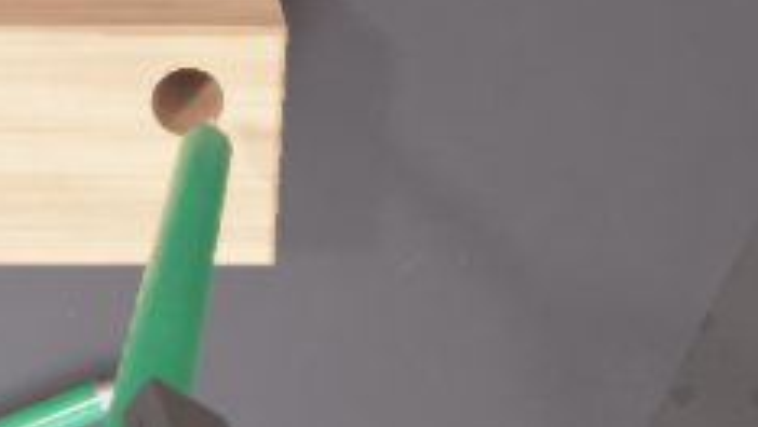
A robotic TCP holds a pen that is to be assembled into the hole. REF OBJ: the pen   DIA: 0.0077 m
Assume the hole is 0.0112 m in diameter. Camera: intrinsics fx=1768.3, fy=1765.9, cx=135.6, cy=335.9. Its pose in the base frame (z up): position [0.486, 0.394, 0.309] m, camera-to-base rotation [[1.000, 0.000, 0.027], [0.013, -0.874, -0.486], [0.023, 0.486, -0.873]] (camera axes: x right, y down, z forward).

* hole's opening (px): [187, 102]
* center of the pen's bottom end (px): [212, 121]
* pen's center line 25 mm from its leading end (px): [200, 174]
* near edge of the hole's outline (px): [182, 67]
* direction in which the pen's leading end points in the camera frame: [0.10, -0.40, 0.91]
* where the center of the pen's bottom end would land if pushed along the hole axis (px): [208, 97]
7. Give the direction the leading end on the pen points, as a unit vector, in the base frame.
[0.13, -0.09, -0.99]
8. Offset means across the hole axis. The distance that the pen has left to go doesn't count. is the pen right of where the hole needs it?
yes
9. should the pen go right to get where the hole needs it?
no
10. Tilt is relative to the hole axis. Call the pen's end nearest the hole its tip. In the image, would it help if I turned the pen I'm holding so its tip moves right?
No
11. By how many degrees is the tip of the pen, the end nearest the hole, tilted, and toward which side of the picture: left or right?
6° to the right
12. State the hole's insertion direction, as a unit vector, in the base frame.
[0.00, 0.00, -1.00]
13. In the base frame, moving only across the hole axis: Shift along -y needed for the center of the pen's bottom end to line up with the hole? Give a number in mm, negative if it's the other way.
0.7
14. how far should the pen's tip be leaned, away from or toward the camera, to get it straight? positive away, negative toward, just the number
-6°
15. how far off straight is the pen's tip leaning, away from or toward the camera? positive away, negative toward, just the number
+6°
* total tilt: 9 degrees
